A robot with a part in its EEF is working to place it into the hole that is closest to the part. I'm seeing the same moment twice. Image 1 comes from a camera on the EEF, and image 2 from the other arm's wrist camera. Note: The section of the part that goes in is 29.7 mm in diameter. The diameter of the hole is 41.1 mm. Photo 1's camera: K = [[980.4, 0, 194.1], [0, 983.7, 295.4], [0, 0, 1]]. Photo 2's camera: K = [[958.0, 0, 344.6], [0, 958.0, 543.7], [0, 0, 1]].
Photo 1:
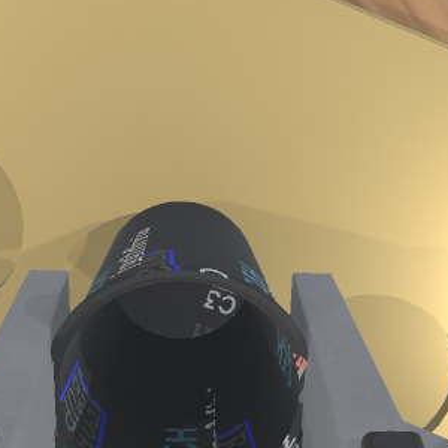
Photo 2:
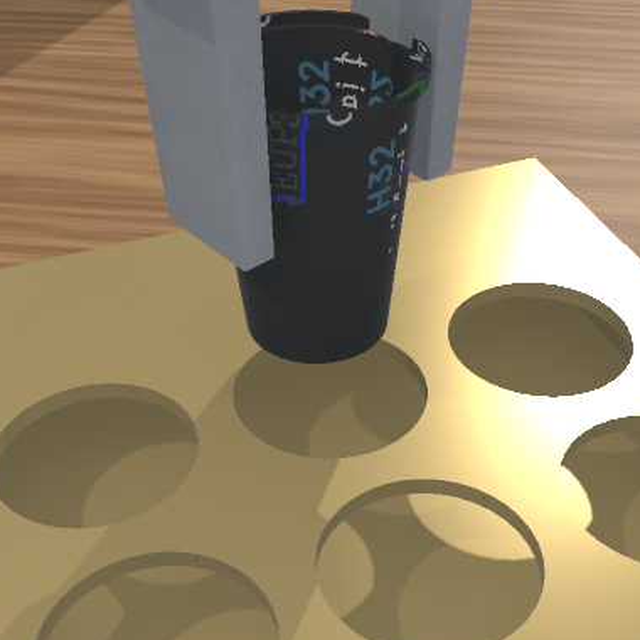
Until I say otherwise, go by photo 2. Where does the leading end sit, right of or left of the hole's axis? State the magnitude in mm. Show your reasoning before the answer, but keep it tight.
Leading end at [317, 318], hole at [330, 390]
Gap along the axis ≈ 9.3 mm
Pushed straight in, it lands at [318, 353]
Its miss has a component of 11.0 px left
Scale that way ≈ 4.66 px/mm
Offset = 11.0 / 4.66 = 2.4 mm
Final answer: Left, 2.4 mm

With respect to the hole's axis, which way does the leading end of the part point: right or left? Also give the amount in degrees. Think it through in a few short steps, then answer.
Leading end at [317, 318]
50 mm back along its center line: [310, 78]
If it were straight, that would be at [310, 78]
The difference has a component of 0.0 px right
At about 5.83 px/mm, that's 0.0 / 5.83 = 0.0 mm
Its tail end leans asin(0.0 / 50) = 0° that way
Final answer: 0°

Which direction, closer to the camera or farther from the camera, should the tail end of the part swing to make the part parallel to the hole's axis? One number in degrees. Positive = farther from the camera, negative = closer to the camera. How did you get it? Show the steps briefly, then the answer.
Leading end at [317, 318]
50 mm back along its center line: [310, 78]
If it were straight, that would be at [310, 78]
The difference has a component of 0.0 px closer to the camera
At about 2.61 px/mm, that's 0.0 / 2.61 = 0.0 mm
Its tail end leans asin(0.0 / 50) = 0° that way
Final answer: 0

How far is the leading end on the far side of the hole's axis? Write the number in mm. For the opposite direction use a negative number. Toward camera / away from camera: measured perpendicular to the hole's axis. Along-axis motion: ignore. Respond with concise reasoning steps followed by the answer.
Photo 2: leading end at [317, 318], hole at [330, 390]
Photo 1: leading end at [180, 273], hole at [151, 304]
Let g be the gap along the axis, d the offset away from photo 2's camera, and s the offset to the right in photo 2
s ≈ -2.4 mm
In photo 2 it looks 14.9 mm out along the axis: 0.76 g + 0.65 d = 14.9
In photo 1 it looks -6.8 mm out along the axis: 0.38 g - 0.75 d + 0.54 s = -6.8
Solving: g = 9.3 mm, d = 12.1 mm
Final answer: +12.1

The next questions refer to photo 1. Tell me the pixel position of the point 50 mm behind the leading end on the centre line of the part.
[179, 389]

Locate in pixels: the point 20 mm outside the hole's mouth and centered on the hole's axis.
[148, 344]

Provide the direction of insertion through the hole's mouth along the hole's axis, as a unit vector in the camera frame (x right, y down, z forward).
[-0.01, -0.38, 0.93]

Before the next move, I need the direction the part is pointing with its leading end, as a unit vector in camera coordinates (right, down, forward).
[-0.01, -0.38, 0.93]

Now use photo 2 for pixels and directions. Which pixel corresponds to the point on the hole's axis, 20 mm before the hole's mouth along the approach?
[329, 311]

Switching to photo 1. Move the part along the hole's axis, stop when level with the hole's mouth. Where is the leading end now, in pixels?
[180, 257]
